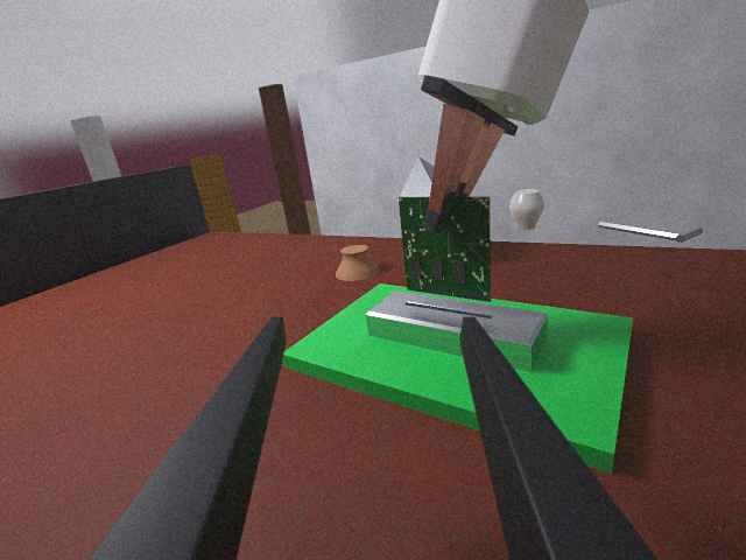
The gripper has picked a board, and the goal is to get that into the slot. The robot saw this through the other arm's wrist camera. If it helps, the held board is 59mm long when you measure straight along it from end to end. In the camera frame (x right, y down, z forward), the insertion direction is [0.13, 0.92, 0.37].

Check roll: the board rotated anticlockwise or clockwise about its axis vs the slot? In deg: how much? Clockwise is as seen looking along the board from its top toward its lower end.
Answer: 0°
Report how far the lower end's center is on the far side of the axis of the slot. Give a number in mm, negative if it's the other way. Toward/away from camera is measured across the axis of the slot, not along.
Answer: 1.5
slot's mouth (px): x=446, y=309
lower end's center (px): x=446, y=295
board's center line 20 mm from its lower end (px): x=444, y=264
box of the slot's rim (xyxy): [404, 301, 493, 318]
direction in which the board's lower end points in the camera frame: [0.12, 0.92, 0.37]
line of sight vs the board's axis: 65°
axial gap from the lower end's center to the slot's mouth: 8.7 mm
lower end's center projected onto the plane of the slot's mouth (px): x=447, y=308
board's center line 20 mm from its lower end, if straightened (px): x=444, y=264
